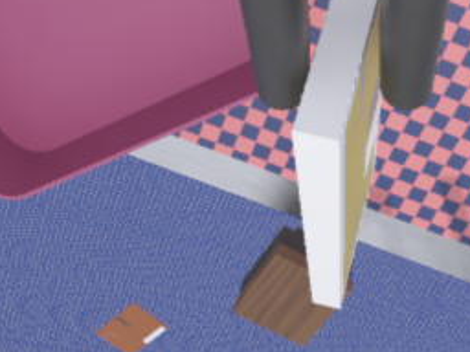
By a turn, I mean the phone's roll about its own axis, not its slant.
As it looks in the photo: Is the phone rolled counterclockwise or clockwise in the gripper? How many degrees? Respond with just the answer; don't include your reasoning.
Clockwise, 14°
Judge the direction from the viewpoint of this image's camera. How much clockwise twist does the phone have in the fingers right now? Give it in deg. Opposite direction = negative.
14
